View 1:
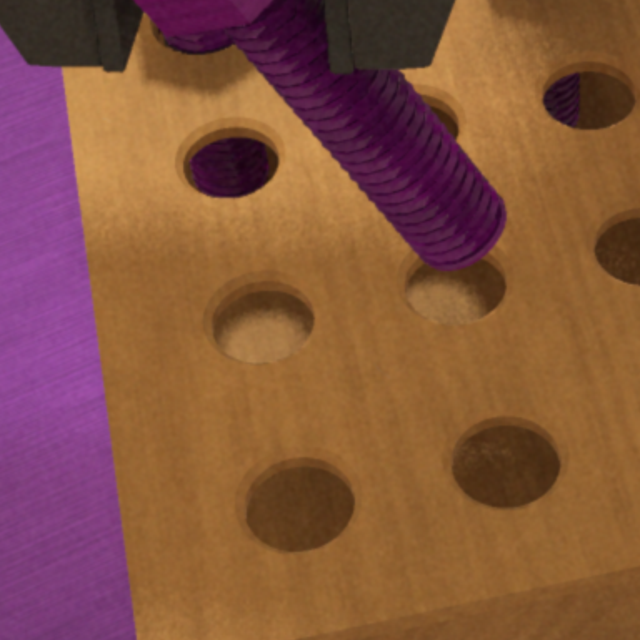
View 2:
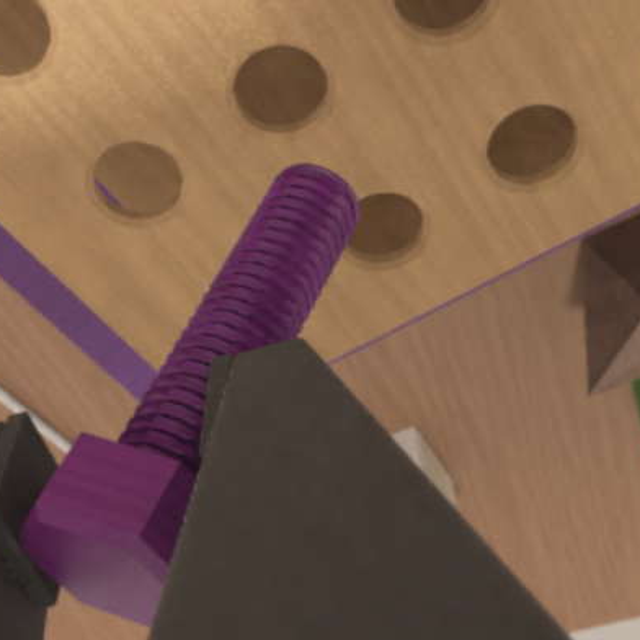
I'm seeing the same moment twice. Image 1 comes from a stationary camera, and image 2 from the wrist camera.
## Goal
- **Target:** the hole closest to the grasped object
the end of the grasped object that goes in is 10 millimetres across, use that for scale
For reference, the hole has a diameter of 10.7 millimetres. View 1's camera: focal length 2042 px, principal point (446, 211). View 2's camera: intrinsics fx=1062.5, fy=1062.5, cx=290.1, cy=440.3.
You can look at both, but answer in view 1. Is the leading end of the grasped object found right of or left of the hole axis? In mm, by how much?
Right, 1.2 mm
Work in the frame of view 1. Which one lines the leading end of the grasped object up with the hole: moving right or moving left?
Left
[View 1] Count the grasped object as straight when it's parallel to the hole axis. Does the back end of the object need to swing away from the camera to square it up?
No
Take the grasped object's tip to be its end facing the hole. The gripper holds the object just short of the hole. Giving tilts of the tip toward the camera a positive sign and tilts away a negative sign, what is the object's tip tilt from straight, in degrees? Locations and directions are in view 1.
+2.8°
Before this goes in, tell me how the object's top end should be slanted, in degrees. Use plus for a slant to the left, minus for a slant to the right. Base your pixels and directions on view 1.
-26.5°
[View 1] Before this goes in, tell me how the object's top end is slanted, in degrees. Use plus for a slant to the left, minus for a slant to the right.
+26.5°
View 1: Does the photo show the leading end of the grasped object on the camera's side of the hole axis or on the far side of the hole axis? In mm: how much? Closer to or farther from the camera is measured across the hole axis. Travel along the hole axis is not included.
Camera's side, 5.3 mm
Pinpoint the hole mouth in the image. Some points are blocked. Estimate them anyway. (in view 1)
(455, 278)
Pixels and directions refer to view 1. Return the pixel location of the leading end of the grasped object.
(464, 232)
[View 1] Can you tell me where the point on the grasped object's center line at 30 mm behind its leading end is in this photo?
(300, 34)
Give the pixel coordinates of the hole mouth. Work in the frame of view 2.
(281, 94)
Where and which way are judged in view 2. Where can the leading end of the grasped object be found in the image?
(317, 198)
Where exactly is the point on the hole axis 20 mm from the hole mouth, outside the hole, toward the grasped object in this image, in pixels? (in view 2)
(290, 198)
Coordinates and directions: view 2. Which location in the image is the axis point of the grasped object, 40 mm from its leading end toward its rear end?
(146, 501)
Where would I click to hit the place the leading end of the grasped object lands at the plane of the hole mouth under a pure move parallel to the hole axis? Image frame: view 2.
(309, 128)
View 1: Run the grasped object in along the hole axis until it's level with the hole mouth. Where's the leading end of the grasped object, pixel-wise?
(469, 318)
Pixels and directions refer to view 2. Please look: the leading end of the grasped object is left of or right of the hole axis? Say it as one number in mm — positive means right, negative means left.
2.8
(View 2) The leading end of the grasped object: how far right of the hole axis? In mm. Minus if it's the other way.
2.8
